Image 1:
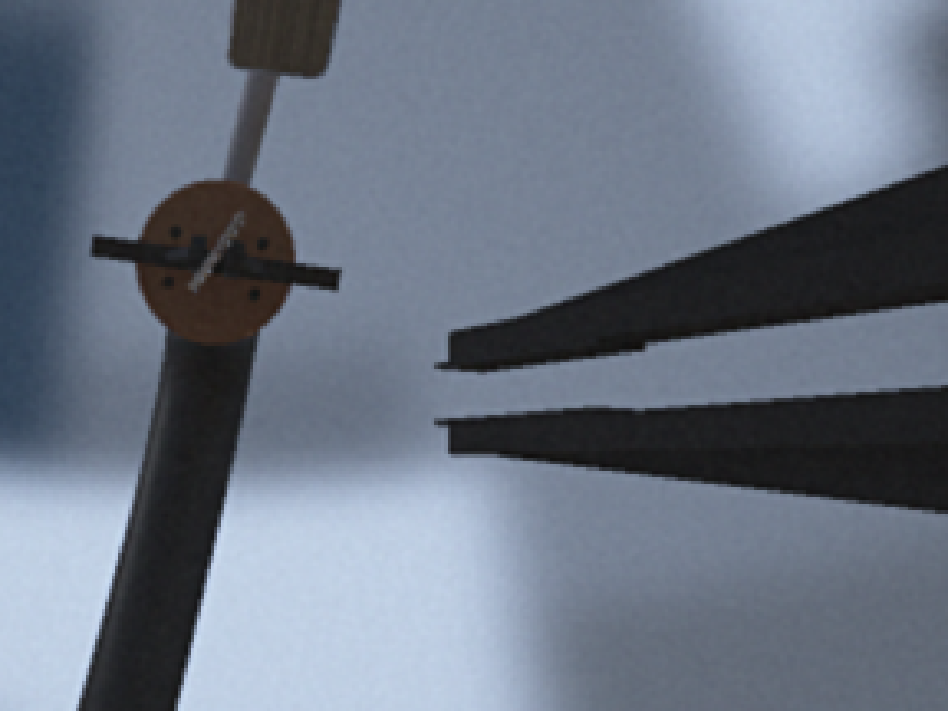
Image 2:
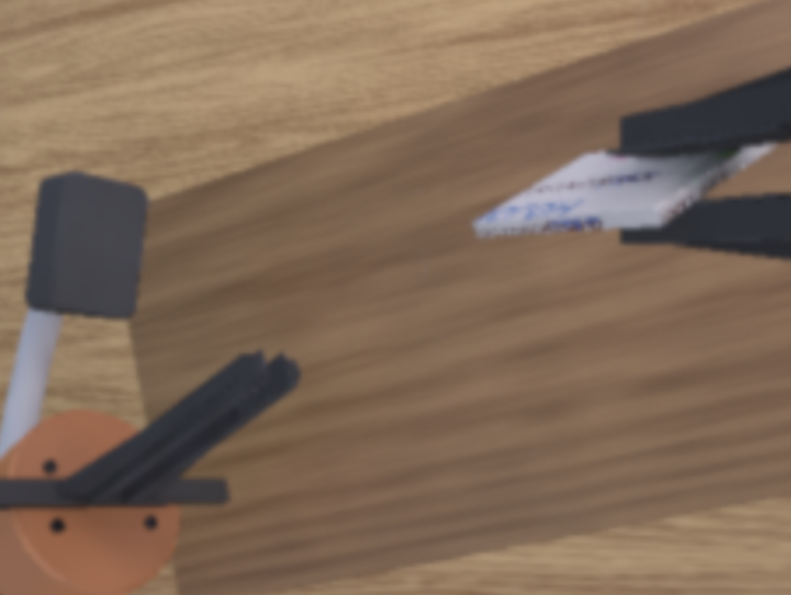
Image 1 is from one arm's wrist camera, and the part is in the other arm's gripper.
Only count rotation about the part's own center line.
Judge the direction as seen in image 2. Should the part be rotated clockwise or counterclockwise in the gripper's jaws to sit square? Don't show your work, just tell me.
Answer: Clockwise

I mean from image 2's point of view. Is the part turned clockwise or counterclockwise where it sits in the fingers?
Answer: Counterclockwise

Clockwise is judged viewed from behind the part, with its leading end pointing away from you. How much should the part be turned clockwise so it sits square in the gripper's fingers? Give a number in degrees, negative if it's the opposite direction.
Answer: 27

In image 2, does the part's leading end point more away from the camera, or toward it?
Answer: Away

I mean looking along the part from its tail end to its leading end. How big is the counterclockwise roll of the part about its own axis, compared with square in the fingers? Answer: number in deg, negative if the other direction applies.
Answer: 27
